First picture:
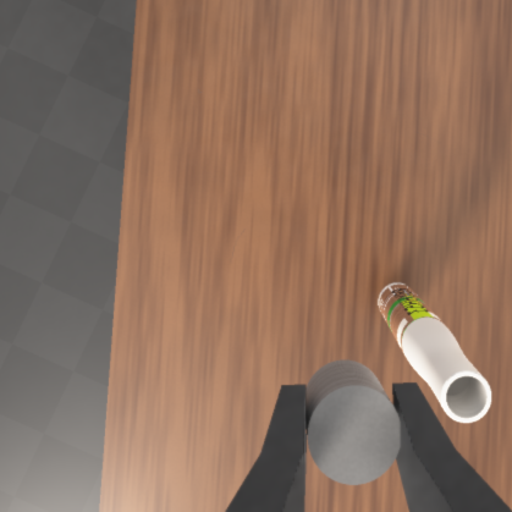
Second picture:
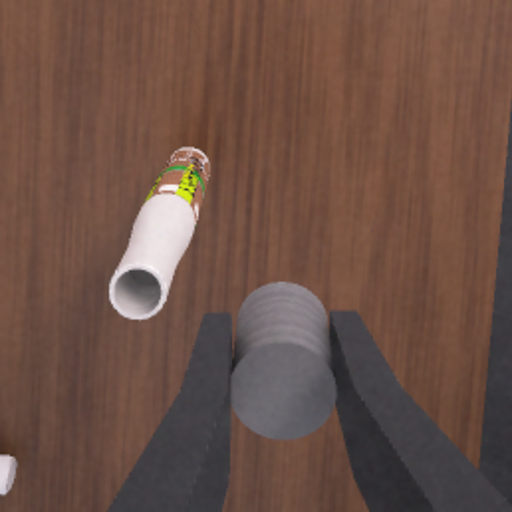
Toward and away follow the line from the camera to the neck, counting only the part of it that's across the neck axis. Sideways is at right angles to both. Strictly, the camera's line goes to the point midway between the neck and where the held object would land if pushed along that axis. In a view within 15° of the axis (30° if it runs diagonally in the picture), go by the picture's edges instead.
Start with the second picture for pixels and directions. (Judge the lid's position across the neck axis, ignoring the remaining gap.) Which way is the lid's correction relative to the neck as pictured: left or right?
Left

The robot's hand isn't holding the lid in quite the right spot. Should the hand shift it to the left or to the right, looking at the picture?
It should shift it to the left.

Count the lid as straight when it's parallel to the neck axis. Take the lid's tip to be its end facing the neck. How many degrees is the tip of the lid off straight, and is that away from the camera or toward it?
4.7°, toward the camera

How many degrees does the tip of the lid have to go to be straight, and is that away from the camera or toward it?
4.7°, away from the camera
